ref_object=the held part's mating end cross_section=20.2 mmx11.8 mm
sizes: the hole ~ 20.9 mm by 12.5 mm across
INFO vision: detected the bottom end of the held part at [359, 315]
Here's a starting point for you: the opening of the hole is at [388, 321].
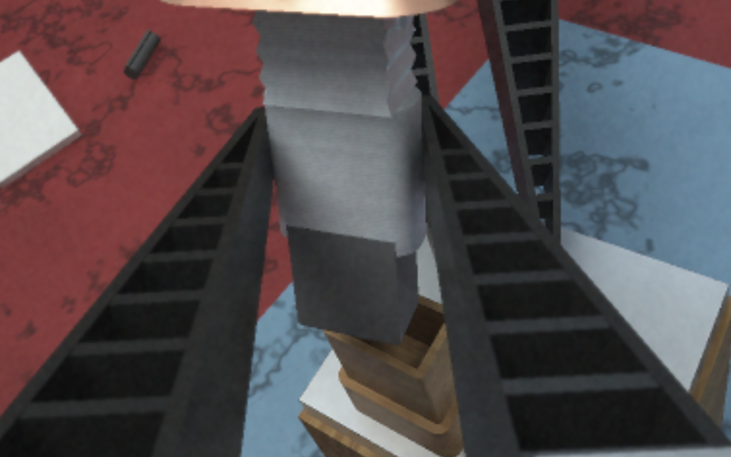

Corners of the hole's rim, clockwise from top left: [363, 278], [448, 316], [417, 369], [331, 326]
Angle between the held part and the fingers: 90 degrees
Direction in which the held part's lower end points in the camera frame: [0.08, 0.91, 0.41]
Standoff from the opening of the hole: 11.6 mm
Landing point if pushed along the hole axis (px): [373, 345]

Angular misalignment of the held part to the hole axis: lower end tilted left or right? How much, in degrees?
Left, 16 degrees

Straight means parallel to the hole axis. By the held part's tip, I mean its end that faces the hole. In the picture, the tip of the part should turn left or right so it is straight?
right

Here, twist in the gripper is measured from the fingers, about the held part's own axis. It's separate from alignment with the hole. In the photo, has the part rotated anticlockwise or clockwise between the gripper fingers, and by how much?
It has rotated 21° clockwise between the fingers.

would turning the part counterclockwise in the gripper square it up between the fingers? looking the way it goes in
yes

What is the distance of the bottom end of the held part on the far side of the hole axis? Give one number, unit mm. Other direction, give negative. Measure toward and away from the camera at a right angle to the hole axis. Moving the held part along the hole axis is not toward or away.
-3.5

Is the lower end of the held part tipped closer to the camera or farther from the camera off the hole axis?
Closer

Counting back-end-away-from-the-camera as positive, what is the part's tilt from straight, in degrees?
15 degrees

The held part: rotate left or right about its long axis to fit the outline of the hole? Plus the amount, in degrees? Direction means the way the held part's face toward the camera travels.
Left, 16 degrees

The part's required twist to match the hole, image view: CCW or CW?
CW

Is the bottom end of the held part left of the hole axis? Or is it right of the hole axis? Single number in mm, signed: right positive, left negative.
-4.9
